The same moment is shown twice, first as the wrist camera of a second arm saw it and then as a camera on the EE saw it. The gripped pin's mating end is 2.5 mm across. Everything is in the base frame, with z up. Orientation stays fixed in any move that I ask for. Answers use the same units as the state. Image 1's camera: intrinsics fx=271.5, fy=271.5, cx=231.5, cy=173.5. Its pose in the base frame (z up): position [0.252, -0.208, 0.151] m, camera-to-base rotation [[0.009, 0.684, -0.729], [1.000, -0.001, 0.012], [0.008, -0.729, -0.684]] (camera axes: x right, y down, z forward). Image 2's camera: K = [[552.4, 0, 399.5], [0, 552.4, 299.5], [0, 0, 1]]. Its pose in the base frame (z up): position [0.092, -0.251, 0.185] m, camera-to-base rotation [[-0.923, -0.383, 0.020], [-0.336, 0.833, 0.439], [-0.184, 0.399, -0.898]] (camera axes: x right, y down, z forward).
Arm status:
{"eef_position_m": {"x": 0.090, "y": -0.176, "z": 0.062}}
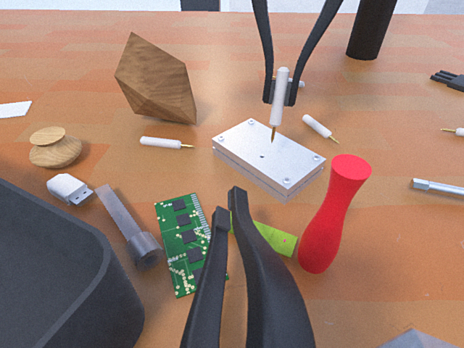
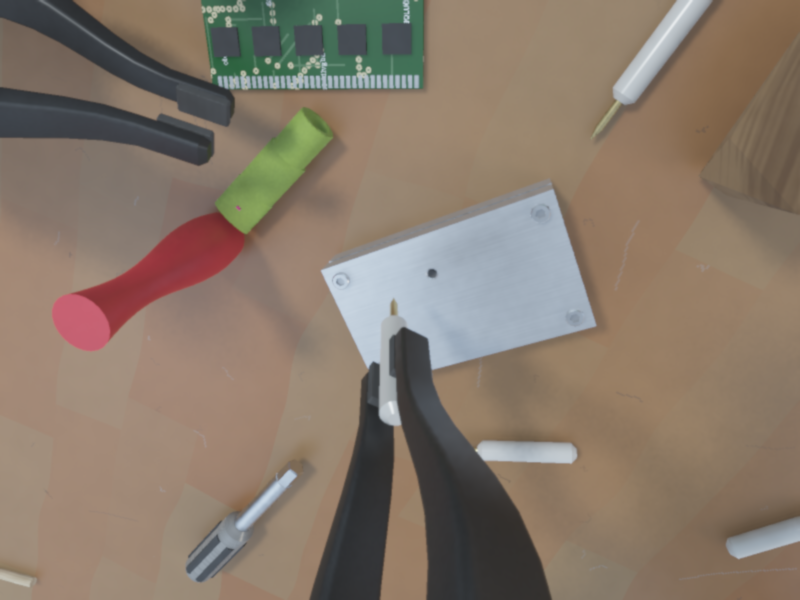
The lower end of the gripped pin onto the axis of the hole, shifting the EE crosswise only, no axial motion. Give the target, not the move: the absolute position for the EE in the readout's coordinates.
{"x": 0.082, "y": -0.181, "z": 0.062}
